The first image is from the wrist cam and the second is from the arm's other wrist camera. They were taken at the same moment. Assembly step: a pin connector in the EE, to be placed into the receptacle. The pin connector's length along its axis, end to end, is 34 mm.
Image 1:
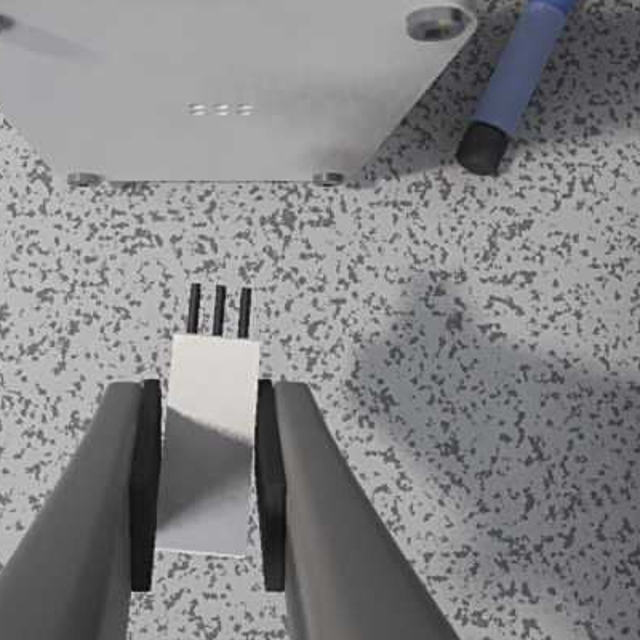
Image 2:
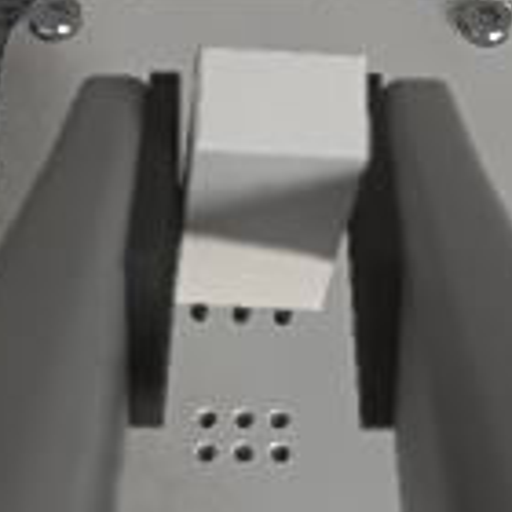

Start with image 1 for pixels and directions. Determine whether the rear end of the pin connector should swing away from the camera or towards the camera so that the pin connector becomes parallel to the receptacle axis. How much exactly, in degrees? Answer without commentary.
8° away
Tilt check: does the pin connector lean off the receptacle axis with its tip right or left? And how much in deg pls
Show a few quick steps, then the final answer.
Tip at (221, 288)
30 mm back along its center line: (201, 521)
If it were straight, that would be at (222, 518)
The difference has a component of 19.9 px left
At about 7.69 px/mm, that's 19.9 / 7.69 = 2.6 mm
Its rear end leans asin(2.6 / 30) = 5° that way, so its tip points right
=> 5° right
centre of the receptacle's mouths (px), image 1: (220, 109)
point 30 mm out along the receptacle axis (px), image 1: (221, 318)
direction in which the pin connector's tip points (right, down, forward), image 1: [0.09, -0.93, 0.36]
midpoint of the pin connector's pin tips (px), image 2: (241, 296)
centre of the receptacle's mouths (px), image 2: (242, 435)
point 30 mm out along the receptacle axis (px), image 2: (241, 270)
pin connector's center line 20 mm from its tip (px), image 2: (263, 189)
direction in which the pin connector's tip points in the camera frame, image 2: [-0.10, 0.51, 0.86]
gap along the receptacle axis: 25.9 mm
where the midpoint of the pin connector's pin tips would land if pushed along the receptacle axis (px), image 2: (242, 435)
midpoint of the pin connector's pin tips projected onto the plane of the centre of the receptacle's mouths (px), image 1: (220, 109)
